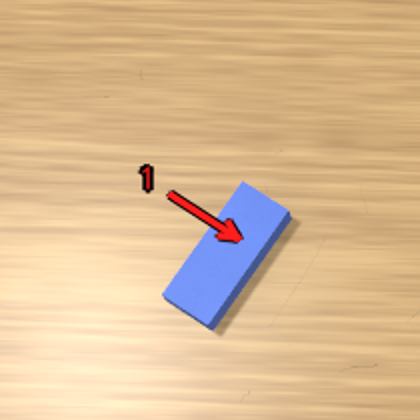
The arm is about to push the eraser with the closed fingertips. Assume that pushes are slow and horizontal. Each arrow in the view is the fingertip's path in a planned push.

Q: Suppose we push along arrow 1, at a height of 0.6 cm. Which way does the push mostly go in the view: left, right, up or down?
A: right

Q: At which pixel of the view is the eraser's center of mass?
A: [227, 256]

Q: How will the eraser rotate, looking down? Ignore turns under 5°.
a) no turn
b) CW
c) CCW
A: b
